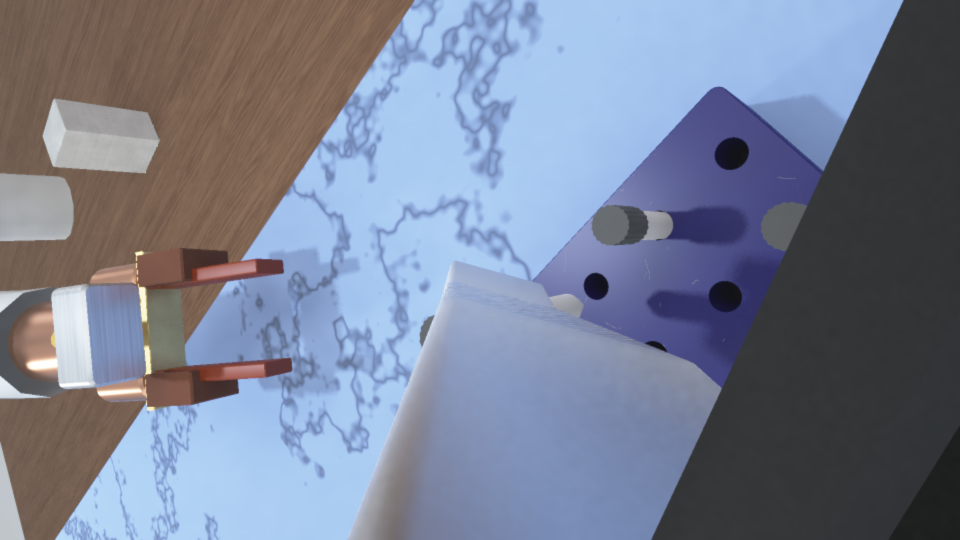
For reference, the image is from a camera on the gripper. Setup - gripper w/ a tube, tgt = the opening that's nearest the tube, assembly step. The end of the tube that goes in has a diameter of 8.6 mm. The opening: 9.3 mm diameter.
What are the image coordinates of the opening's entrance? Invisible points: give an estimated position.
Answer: [596, 286]
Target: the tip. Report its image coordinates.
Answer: [580, 305]
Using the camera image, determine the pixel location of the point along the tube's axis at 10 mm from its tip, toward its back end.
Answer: [564, 309]
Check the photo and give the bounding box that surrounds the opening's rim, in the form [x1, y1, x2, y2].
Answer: [583, 272, 608, 299]
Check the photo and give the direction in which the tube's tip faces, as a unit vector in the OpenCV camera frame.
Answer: [0.60, -0.07, 0.80]
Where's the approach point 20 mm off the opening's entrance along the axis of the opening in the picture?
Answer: [567, 291]
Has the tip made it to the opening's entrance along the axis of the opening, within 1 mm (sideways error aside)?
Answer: No
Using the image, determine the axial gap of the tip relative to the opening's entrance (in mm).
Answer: 22.8 mm
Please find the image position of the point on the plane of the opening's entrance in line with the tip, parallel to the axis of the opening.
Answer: [612, 297]
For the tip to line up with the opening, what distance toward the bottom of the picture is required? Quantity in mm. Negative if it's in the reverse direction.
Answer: -4.9
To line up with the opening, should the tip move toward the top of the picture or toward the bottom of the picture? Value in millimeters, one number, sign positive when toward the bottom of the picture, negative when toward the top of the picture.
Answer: -4.9
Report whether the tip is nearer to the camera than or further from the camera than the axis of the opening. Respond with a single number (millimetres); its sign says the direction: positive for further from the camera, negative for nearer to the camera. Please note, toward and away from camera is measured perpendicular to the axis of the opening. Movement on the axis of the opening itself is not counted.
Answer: -4.9
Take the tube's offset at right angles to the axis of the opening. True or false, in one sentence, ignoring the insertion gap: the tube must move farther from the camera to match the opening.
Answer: True, it must move farther from the camera.
